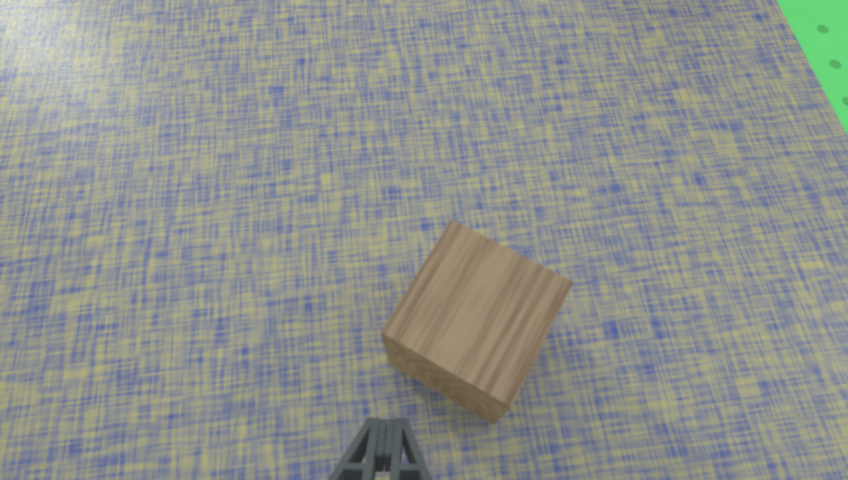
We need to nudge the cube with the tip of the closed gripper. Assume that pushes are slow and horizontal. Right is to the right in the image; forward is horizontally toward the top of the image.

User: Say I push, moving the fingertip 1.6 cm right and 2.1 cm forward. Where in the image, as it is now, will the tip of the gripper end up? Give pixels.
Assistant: [445, 352]

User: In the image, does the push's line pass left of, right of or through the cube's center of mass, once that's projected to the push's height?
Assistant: Through it

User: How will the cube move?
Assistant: It slides along with almost no turn.

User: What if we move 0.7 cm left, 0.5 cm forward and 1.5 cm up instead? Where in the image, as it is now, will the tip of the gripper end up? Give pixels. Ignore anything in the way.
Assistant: [358, 399]
